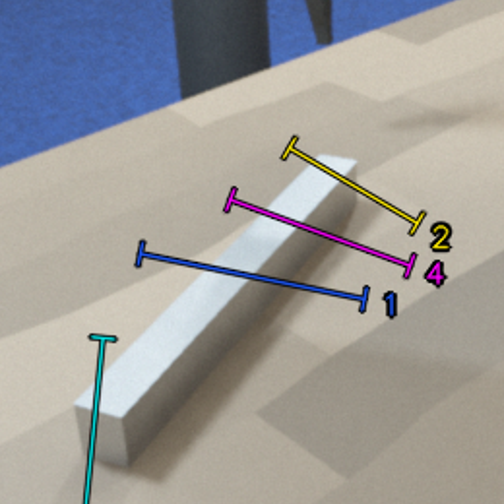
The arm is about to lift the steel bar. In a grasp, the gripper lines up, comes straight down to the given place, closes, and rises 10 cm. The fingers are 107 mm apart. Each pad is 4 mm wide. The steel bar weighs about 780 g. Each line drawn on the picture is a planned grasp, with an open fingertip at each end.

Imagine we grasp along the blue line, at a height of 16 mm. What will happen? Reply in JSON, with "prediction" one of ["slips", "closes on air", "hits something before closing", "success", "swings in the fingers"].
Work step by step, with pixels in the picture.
Open fingertips: [140, 253] and [364, 299]
Way in: clear.
The fingers overlap it by 7 mm from their tips.
Width at the pads: 19 mm
Once gripped, the pads press on it head-on.
Weight: about 780 g
Center of mass: [240, 285], 2 mm horizontally from the middle of where it's gripped
The pads can hold that.
Answer: {"prediction": "success"}
